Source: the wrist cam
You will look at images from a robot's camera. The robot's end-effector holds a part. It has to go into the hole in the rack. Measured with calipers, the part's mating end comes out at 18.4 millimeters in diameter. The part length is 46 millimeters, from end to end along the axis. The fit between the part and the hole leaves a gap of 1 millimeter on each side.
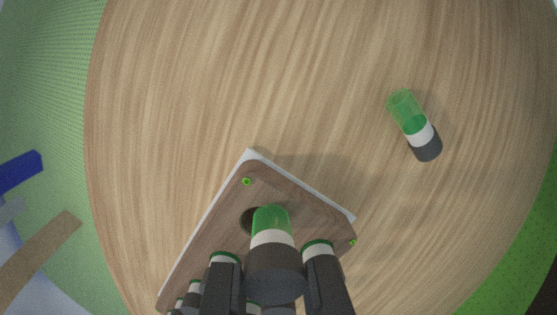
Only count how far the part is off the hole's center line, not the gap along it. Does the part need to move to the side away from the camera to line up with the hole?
Yes

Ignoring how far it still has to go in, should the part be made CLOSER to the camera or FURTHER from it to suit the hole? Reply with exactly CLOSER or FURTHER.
FURTHER

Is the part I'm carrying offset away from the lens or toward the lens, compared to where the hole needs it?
It's offset toward the lens.

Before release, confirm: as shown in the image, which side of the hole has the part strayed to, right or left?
Right

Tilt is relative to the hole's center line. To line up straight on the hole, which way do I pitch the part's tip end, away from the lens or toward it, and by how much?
Toward the lens, 3°

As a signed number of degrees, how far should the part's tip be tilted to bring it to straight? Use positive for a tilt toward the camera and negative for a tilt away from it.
+3°

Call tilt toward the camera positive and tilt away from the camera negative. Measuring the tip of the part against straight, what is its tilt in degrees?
-3°

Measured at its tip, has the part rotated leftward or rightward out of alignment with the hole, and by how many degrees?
Leftward, 2°

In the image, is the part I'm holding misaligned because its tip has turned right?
No

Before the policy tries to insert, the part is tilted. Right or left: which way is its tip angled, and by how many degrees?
Left, 2 degrees
